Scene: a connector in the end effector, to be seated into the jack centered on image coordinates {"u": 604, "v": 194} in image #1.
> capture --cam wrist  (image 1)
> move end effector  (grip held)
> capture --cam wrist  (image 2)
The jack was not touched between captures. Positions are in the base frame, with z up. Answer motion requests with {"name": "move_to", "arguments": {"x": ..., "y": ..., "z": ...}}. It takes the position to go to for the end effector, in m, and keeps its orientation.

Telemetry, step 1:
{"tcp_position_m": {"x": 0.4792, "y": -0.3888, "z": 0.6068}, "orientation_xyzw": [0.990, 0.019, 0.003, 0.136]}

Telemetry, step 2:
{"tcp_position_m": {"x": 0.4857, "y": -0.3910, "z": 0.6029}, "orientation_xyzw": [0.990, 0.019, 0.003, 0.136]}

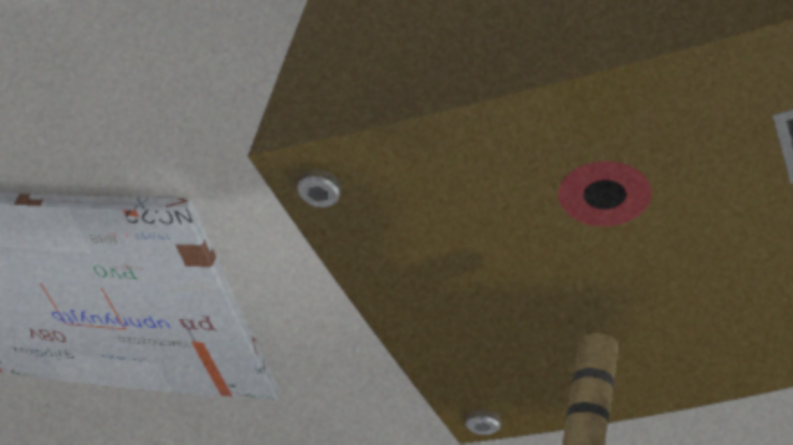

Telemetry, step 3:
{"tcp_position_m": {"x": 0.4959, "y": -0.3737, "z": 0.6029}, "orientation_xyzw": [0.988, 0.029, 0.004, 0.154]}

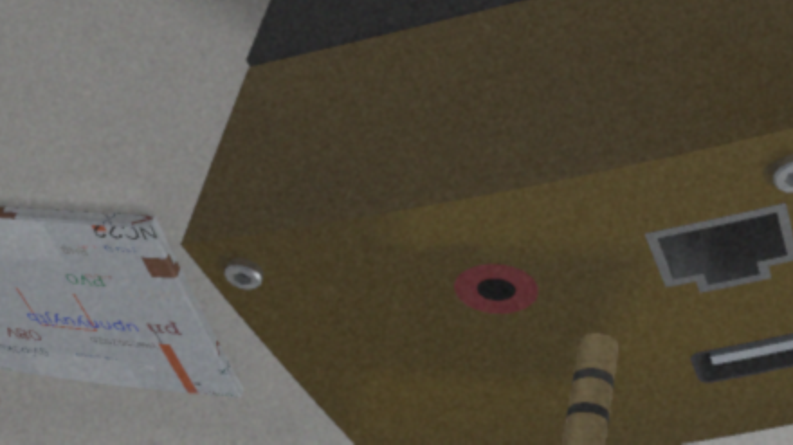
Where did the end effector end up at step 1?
{"x": 0.4792, "y": -0.3888, "z": 0.6068}
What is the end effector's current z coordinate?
0.6029 m
